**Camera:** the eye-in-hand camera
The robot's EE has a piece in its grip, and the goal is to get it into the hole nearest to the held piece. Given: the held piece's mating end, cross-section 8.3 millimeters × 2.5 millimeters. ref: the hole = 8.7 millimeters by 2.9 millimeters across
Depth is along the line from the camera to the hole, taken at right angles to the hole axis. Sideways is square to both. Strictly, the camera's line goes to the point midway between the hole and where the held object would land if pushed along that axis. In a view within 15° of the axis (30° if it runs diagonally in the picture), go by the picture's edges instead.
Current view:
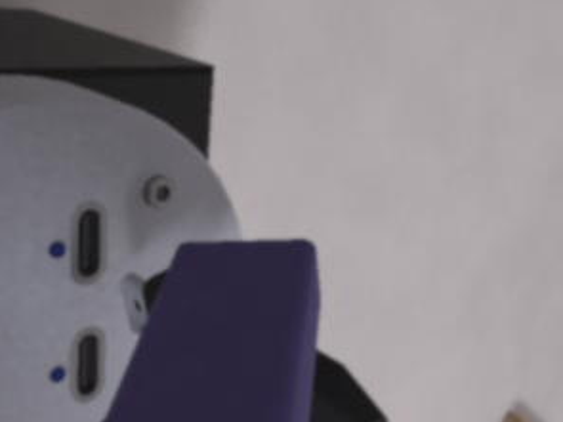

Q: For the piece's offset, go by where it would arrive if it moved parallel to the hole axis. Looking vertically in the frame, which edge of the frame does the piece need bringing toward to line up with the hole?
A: The top edge
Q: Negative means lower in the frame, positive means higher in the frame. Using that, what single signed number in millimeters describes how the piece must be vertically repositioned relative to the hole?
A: +3.4 mm
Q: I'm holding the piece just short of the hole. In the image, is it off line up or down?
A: down
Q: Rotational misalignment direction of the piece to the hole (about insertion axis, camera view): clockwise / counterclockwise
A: counterclockwise
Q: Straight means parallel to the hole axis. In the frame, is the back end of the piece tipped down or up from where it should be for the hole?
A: down
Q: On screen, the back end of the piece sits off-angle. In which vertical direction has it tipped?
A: Down
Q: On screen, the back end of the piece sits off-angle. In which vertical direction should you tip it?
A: Up
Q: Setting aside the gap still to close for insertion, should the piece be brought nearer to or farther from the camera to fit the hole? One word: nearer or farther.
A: nearer
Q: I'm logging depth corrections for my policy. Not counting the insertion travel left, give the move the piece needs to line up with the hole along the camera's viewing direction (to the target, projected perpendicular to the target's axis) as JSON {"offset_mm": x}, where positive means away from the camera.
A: {"offset_mm": -3.9}
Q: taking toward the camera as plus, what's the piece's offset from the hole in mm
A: -3.9 mm
